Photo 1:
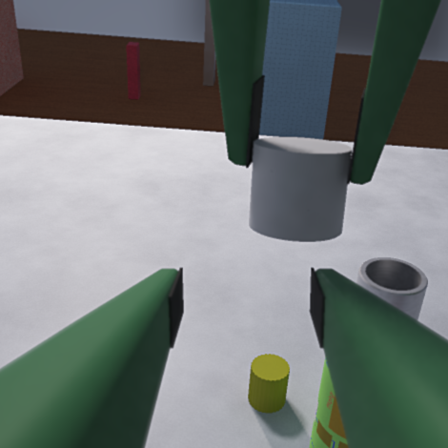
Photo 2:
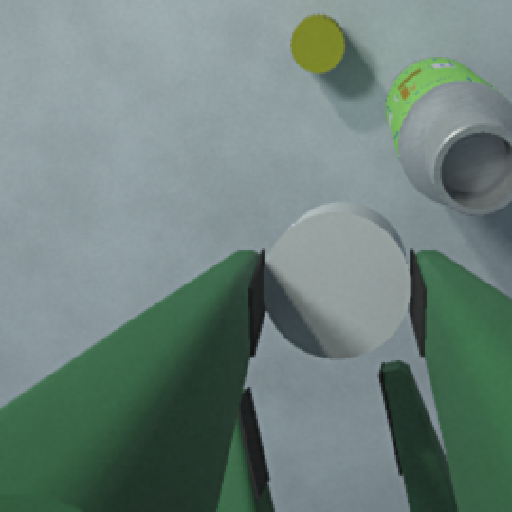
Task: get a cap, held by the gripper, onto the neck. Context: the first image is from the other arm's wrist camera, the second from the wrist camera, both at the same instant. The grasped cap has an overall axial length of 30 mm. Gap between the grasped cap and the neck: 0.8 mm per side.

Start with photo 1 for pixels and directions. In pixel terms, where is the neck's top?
(393, 274)
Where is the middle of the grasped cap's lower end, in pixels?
(295, 227)
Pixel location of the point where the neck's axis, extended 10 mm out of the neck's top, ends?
(398, 253)
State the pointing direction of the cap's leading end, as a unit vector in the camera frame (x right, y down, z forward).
[-0.06, 0.94, 0.34]
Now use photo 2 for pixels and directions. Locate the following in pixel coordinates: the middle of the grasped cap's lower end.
(342, 265)
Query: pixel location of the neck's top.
(480, 171)
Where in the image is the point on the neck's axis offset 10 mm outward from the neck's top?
(486, 179)
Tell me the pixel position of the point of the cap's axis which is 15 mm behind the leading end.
(339, 275)
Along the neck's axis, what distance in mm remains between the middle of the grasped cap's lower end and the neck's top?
24.1 mm
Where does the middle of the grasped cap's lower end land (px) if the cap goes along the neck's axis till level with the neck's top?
(342, 236)
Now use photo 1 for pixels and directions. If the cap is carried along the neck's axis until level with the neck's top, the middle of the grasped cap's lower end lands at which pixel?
(288, 282)
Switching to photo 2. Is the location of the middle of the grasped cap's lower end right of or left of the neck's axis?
Left
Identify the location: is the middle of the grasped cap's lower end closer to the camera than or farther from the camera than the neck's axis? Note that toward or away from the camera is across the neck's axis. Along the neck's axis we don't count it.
Farther
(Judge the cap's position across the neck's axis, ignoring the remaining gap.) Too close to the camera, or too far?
Too far.
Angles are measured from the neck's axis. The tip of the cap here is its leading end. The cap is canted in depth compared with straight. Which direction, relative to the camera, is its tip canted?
Away from the camera
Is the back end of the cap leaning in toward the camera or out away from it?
toward
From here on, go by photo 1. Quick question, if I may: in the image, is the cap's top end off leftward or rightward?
It is off 3° leftward.
